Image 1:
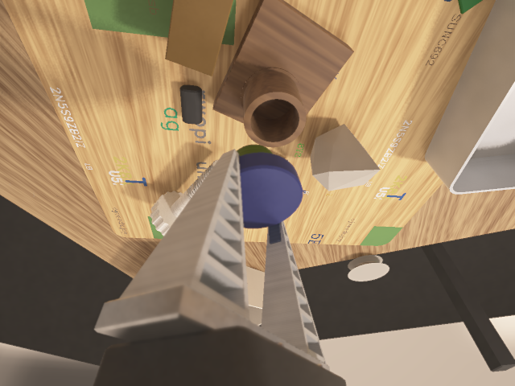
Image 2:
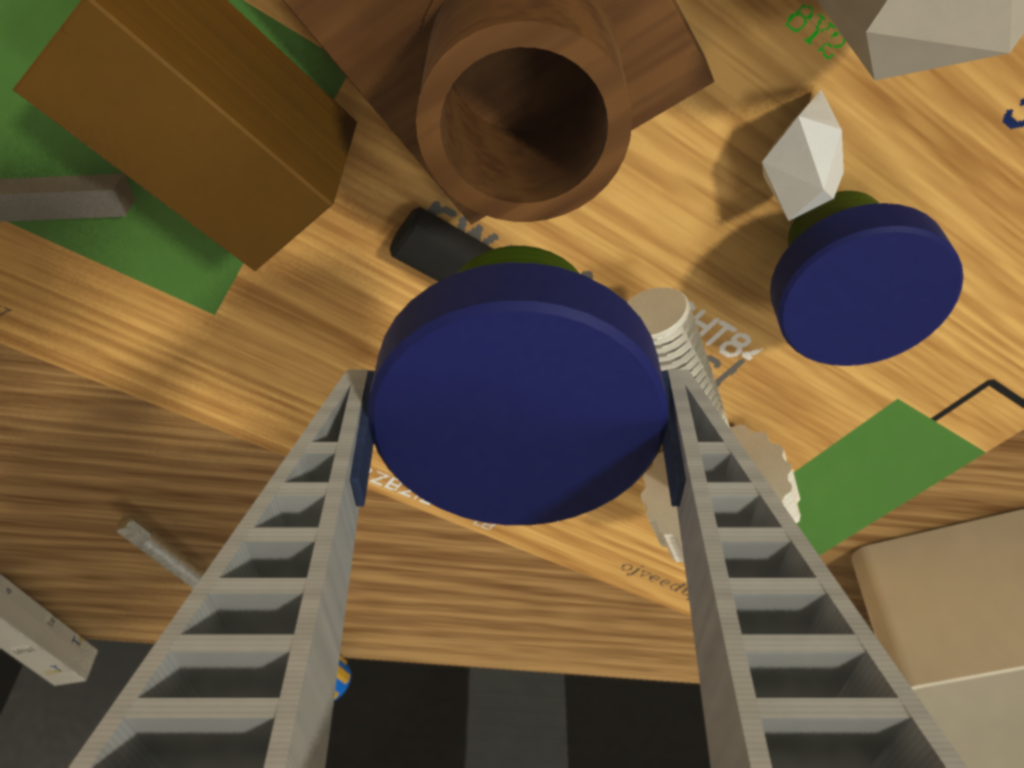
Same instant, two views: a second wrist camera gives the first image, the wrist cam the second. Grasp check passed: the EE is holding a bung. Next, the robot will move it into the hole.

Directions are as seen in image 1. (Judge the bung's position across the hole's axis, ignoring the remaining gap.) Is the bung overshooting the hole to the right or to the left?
left
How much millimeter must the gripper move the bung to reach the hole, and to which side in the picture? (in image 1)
16 mm to the right
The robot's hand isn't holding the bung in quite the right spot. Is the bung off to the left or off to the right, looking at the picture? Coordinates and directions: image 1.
It's off to the left.
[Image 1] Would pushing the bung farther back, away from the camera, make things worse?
Yes
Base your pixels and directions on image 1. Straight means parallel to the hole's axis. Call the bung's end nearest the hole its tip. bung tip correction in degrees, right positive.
5
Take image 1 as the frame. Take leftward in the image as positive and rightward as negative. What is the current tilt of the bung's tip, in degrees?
5°
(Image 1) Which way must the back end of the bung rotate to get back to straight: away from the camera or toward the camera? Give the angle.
Away from the camera, 2°
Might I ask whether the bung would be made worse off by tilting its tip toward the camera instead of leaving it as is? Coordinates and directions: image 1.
No
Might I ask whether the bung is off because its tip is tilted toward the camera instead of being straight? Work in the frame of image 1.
No
